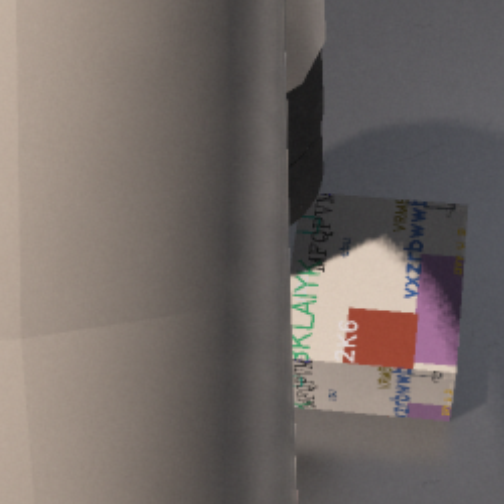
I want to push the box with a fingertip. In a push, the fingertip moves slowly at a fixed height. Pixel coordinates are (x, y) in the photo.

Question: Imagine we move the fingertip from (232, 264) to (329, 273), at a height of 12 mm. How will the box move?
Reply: It slides, and turns clockwise by about 5° (seen from above).
